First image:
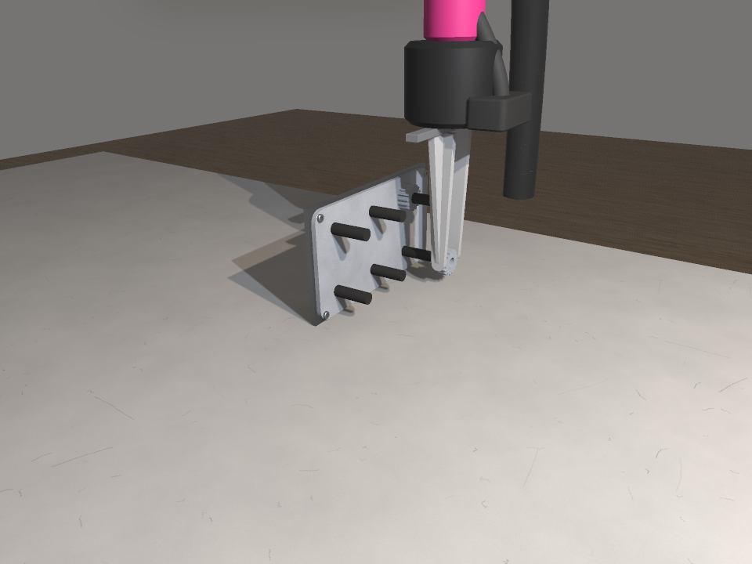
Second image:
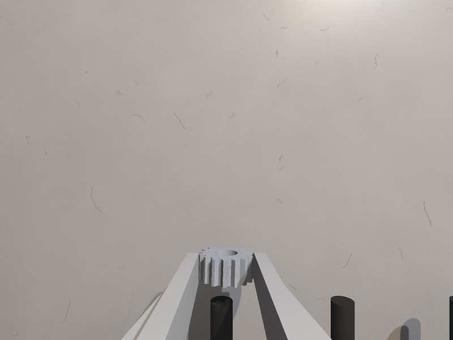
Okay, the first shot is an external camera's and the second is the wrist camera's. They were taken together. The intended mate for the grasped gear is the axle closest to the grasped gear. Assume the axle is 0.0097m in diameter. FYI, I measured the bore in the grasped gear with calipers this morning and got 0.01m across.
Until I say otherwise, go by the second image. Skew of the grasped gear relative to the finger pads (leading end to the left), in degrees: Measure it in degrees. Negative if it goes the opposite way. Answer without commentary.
2
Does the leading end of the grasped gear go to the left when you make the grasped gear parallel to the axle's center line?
No
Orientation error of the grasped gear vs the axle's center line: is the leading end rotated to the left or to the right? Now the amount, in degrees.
Left, 2 deg
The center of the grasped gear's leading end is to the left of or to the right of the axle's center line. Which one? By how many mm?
Right, 1.8 mm
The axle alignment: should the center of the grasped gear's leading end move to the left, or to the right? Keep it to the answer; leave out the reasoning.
Left
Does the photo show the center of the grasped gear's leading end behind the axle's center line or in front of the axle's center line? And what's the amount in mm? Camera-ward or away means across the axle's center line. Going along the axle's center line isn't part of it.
Behind, 0.9 mm
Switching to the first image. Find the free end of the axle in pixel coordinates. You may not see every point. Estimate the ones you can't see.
(432, 256)
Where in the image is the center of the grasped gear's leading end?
(441, 260)
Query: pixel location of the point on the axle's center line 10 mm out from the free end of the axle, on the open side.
(442, 258)
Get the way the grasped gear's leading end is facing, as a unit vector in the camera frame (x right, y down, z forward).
[-0.82, -0.25, 0.51]
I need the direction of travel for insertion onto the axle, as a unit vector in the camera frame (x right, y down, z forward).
[-0.84, -0.21, 0.50]
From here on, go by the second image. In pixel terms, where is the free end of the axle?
(221, 300)
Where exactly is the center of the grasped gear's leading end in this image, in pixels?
(225, 277)
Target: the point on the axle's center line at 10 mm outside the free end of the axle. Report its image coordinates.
(221, 277)
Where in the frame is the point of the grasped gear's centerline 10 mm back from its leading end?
(226, 254)
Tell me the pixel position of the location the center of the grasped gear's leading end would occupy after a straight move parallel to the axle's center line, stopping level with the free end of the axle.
(225, 299)
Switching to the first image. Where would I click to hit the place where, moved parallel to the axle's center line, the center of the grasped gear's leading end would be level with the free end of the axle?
(431, 258)
